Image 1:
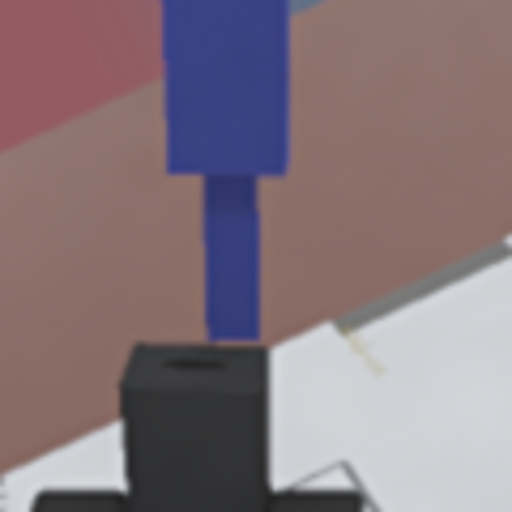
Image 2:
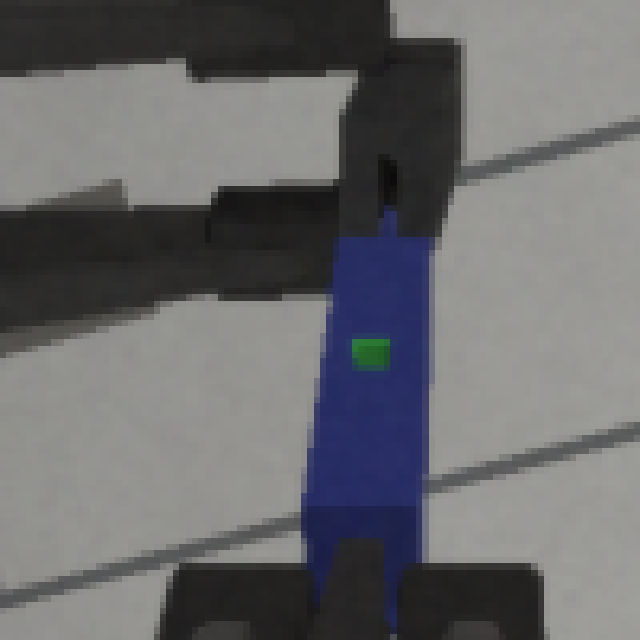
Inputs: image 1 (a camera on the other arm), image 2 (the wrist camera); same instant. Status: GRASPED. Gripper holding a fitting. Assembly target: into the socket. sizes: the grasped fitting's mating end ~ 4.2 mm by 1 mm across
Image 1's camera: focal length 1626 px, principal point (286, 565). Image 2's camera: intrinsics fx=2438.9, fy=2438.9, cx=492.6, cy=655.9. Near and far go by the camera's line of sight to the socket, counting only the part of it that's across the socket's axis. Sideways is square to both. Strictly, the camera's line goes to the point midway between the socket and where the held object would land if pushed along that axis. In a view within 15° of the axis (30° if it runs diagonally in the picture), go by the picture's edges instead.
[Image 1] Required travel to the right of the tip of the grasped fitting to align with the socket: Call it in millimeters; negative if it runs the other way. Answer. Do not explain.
-3.0
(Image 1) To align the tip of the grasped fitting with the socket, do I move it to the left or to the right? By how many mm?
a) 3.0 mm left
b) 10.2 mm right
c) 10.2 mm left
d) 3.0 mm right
a
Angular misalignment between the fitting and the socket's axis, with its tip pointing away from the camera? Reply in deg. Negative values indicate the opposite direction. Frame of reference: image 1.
-5
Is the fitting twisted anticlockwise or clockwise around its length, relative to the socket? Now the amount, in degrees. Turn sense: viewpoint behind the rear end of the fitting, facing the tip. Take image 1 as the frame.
Hard to tell from this view: probably between 16° clockwise and 12° anticlockwise. I'd look again from closer, or from another side.
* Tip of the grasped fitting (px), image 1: (233, 339)
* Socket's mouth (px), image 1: (195, 363)
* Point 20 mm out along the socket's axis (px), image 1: (185, 110)
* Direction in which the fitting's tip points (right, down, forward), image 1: [0.00, 0.89, 0.46]
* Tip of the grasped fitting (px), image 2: (390, 230)
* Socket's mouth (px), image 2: (388, 185)
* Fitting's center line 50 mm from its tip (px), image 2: (367, 504)
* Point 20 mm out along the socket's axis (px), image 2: (355, 273)
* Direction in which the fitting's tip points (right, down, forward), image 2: [-0.01, -0.49, 0.87]
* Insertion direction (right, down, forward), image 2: [0.08, -0.49, 0.87]
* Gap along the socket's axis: 2.0 mm
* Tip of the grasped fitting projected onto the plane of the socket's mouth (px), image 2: (393, 221)
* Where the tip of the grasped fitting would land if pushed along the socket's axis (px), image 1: (234, 361)
